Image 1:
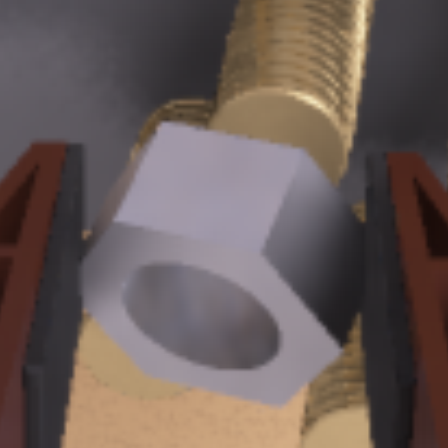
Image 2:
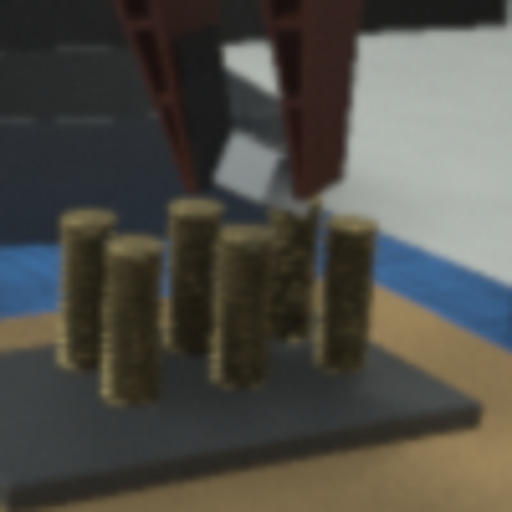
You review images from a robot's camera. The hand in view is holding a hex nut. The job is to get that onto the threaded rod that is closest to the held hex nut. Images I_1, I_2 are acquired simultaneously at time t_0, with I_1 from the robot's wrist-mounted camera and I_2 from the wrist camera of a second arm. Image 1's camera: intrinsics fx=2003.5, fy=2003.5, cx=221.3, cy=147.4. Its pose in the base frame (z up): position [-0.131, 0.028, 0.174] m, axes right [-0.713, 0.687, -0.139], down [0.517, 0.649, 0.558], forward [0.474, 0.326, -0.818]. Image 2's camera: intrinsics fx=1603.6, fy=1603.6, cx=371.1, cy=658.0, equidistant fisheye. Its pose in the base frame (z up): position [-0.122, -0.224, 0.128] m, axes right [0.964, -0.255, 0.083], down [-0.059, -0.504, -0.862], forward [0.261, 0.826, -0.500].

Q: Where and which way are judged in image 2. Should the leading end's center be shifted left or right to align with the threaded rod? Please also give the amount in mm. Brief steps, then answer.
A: Leading end at (259,196), threaded rod at (247,231)
Gap along the axis ≈ 7.5 mm
Pushed straight on, it lands at (257,232)
Its miss has a component of 9.3 px right
Scale that way ≈ 4.99 px/mm
Offset = 9.3 / 4.99 = 1.9 mm
Final answer: 1.9 mm left

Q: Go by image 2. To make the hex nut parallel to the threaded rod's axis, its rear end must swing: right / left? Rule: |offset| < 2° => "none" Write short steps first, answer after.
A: Leading end at (259,196)
10 mm back along its center line: (278,150)
If it were straight, that would be at (262,147)
The difference has a component of 15.8 px right
At about 5.07 px/mm, that's 15.8 / 5.07 = 3.1 mm
Its rear end leans asin(3.1 / 10) = 18° that way, so its leading end points left
Final answer: Left

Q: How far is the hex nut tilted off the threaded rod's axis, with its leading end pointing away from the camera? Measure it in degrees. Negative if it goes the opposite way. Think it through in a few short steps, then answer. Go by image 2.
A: If it were straight, the hex nut would be seen about 76° from end-on
It's seen about 83° from end-on
Its rear end leans 83 - 76 = 7° away from the camera, so its leading end points towards the camera
Final answer: -7

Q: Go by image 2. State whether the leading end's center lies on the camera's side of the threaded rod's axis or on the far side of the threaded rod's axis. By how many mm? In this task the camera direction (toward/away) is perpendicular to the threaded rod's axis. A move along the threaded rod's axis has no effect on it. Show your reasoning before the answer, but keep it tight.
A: Image 2: leading end at (259,196), threaded rod at (247,231)
Image 1: leading end at (245,215), threaded rod at (276,150)
Let g be the gap along the axis, d the offset away from image 2's camera, and s the offset to the right in image 2
s ≈ 1.9 mm
In image 2 it looks 7.3 mm out along the axis: 0.97 g + 0.26 d = 7.3
In image 1 it looks -1.3 mm across the axis (right is positive): 0.66 d - 0.75 s = -1.3
Solving: g = 7.5 mm, d = 0.2 mm
Final answer: 0.2 mm to the far side
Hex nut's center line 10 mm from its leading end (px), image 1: (201,316)
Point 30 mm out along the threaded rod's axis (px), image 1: (224,399)
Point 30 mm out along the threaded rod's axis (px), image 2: (257,85)
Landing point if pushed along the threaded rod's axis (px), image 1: (257,160)
